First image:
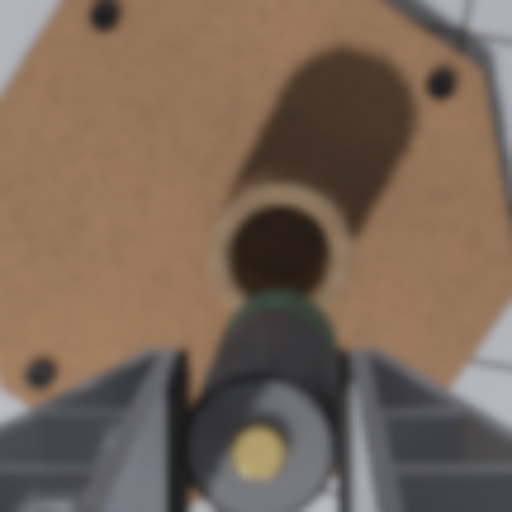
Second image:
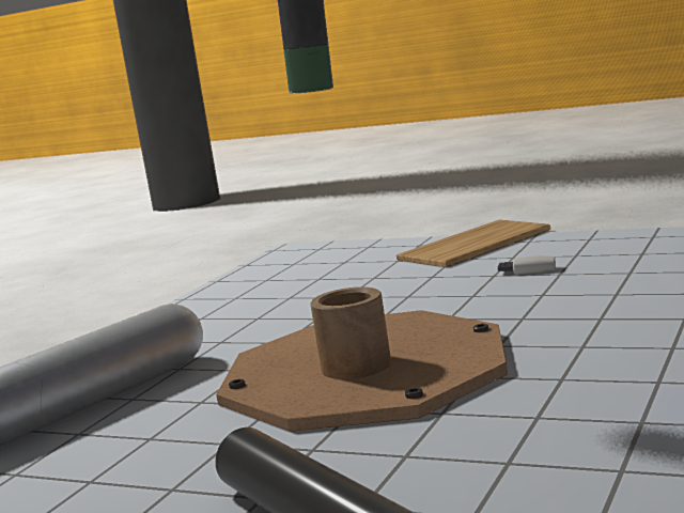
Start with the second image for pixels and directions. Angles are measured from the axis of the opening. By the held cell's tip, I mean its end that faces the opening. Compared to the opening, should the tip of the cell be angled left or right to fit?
Right.
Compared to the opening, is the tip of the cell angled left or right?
Left.
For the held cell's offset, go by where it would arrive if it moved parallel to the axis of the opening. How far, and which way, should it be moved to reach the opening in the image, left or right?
1 mm right
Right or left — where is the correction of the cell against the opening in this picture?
Right
